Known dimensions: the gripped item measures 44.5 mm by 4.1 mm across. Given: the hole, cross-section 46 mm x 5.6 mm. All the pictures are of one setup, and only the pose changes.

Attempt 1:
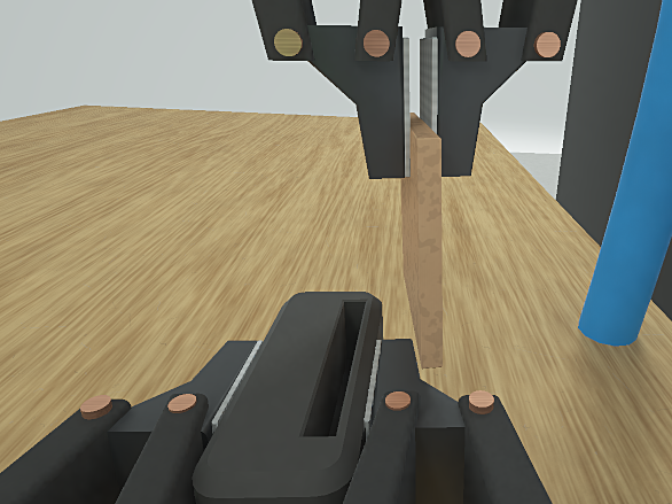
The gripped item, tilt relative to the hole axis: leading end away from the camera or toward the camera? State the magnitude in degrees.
Toward, 2°

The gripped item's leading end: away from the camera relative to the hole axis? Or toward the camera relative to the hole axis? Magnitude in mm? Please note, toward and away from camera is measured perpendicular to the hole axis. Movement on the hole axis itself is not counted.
Away, 10.3 mm

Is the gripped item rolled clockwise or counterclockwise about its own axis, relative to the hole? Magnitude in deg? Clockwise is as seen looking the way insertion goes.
Counterclockwise, 7°

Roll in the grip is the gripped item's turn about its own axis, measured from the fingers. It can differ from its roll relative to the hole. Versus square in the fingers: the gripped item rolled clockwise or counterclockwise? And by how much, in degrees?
0°
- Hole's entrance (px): [340, 353]
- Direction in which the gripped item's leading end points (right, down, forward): [0.01, 0.96, 0.26]
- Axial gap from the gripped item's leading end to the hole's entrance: 2.6 mm

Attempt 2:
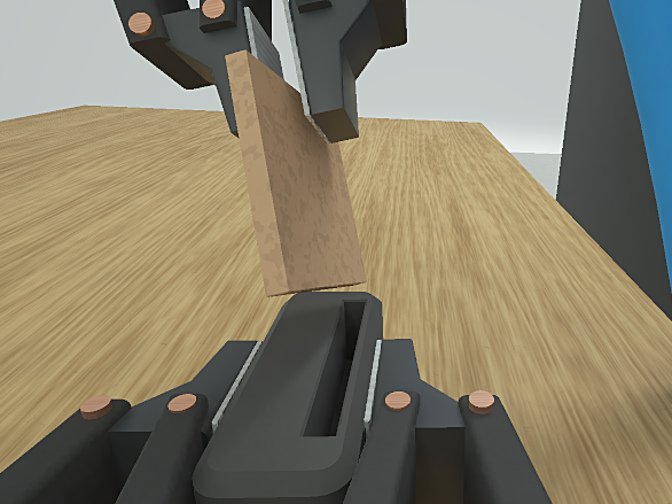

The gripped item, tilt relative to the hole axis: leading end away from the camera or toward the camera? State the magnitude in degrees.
Toward, 29°

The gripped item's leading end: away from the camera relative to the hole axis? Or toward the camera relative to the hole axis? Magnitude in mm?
Away, 4.0 mm

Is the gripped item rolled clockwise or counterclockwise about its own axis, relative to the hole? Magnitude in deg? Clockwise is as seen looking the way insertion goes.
Clockwise, 8°

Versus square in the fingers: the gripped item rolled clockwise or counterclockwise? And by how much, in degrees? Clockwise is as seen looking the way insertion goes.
Clockwise, 10°
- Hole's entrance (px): [340, 353]
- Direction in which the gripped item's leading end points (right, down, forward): [0.22, 0.96, -0.16]
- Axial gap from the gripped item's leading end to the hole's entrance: 13.4 mm

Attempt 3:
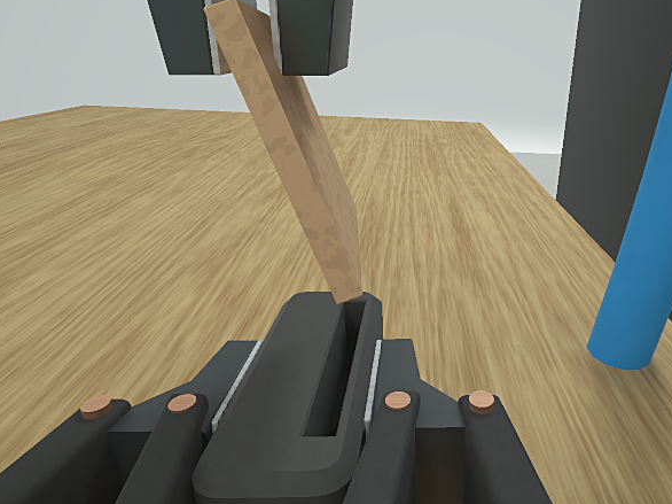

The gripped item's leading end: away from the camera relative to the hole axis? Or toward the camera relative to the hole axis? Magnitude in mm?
Toward, 2.5 mm

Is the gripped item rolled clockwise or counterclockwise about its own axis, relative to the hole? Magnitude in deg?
Counterclockwise, 9°

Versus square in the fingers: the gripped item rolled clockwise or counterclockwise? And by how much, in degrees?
Counterclockwise, 9°
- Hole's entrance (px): [340, 353]
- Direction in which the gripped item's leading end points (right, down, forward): [0.31, 0.90, 0.32]
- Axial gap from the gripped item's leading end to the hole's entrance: 25.1 mm

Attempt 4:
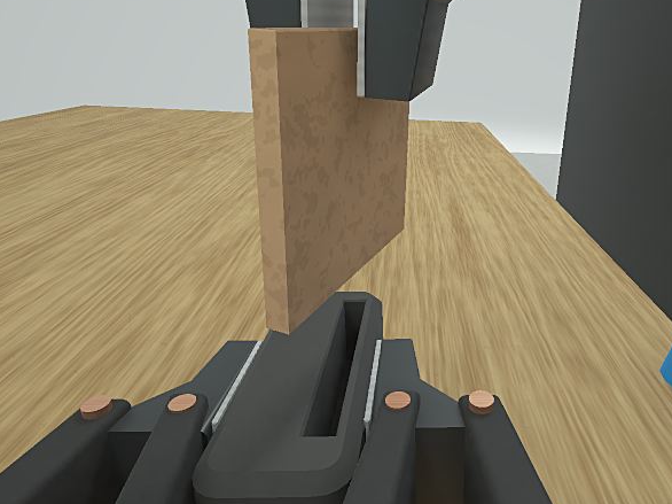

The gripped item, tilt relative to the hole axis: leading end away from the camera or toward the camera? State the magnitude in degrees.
Away, 4°

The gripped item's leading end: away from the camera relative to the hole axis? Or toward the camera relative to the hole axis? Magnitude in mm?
Toward, 3.8 mm

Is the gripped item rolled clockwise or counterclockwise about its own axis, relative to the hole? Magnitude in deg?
Clockwise, 21°

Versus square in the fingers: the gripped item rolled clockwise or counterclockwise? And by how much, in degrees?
Clockwise, 10°
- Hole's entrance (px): [340, 353]
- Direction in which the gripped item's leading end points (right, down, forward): [-0.06, 0.94, 0.34]
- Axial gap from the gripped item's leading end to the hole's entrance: 20.9 mm

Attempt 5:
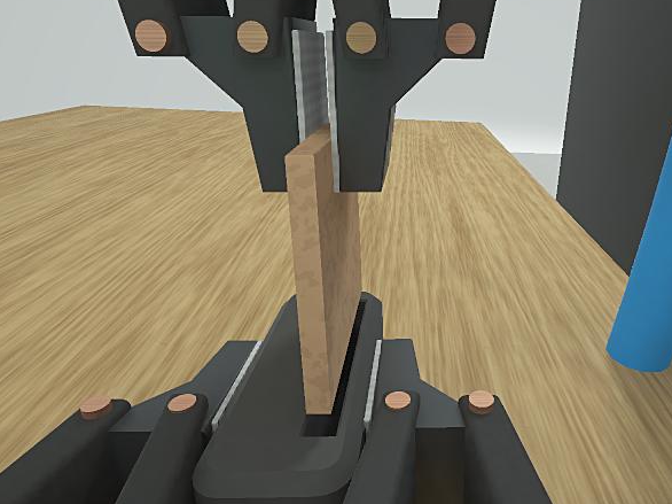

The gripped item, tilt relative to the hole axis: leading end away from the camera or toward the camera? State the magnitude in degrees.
0°

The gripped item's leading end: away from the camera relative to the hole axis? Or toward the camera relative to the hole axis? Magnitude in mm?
0.0 mm

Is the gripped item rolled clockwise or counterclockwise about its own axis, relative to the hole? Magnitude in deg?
0°

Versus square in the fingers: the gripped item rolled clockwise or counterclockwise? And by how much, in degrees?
0°
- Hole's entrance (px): [340, 353]
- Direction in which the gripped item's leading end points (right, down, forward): [-0.01, 0.96, 0.30]
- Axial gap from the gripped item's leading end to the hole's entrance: 3.4 mm

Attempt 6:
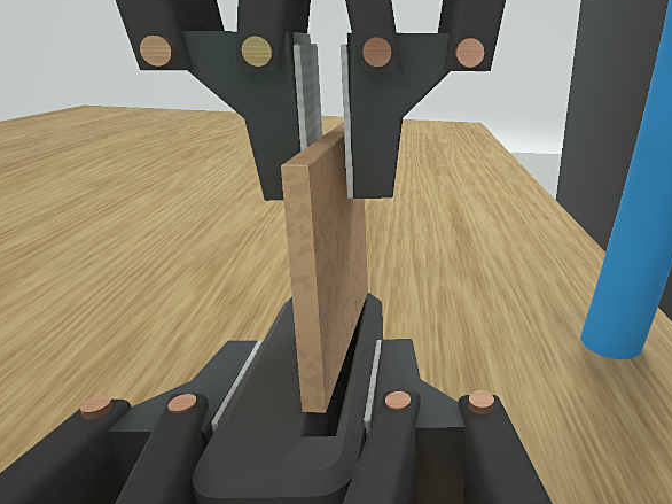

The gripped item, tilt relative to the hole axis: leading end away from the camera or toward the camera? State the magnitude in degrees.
0°

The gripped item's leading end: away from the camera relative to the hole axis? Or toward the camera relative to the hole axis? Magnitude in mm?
Away, 2.9 mm

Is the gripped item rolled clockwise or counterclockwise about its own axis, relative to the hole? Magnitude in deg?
Clockwise, 3°

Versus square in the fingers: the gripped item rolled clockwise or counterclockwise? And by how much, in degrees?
Clockwise, 7°
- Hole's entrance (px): [340, 353]
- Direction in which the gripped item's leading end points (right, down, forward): [-0.01, 0.96, 0.30]
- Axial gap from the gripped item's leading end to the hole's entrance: 1.2 mm

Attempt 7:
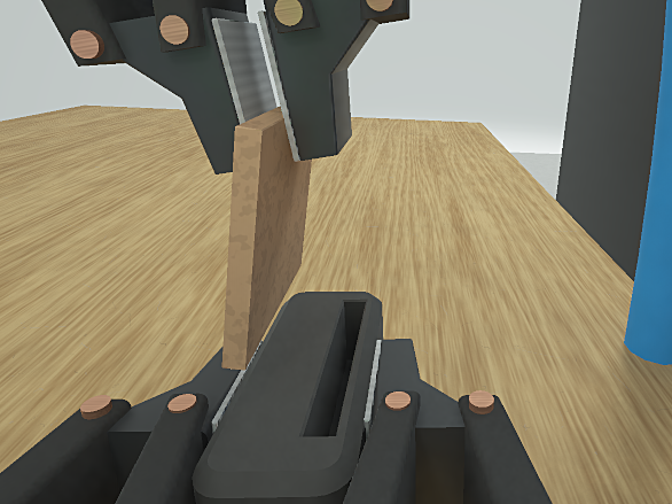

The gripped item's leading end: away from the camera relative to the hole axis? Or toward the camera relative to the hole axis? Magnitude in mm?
Away, 12.1 mm

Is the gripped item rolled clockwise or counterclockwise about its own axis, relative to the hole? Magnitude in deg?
0°

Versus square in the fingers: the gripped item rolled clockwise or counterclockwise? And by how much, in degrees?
0°
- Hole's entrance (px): [340, 353]
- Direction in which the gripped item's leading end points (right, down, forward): [-0.17, 0.94, 0.29]
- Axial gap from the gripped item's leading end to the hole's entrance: 6.5 mm

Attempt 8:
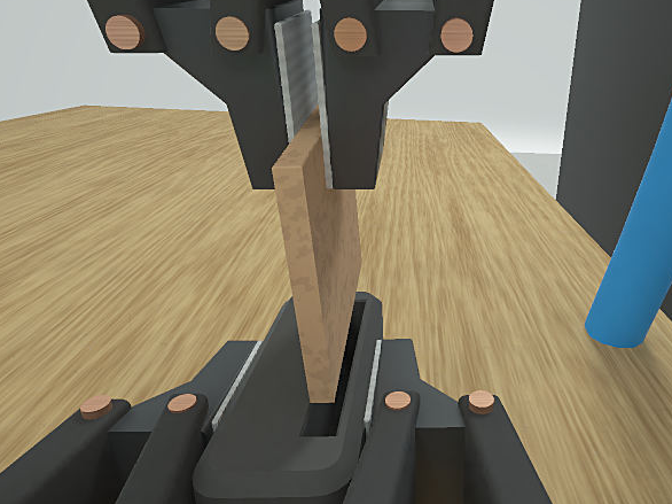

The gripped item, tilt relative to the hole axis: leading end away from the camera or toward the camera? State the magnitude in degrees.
Away, 8°

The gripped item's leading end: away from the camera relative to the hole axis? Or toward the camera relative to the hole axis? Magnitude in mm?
Away, 3.0 mm

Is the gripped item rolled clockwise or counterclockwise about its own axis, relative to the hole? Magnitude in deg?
0°

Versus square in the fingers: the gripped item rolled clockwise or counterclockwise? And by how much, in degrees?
0°
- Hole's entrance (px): [340, 353]
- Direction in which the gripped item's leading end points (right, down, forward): [0.01, 0.90, 0.43]
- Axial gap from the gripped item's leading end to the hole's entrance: 6.1 mm
